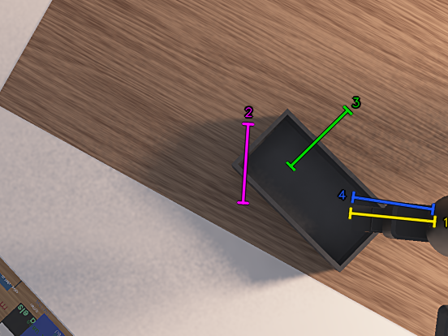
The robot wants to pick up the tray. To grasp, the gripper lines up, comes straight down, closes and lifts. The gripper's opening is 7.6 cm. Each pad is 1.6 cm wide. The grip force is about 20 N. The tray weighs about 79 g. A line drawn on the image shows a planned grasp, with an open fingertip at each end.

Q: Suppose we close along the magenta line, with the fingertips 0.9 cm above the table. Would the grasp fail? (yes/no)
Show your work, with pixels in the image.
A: Open fingertips: (243, 202) and (248, 124)
Way in: clear.
The fingers overlap it by 2.9 cm from their tips.
They meet a corner or a slope.
That's too steep for friction to hold.
Answer: yes
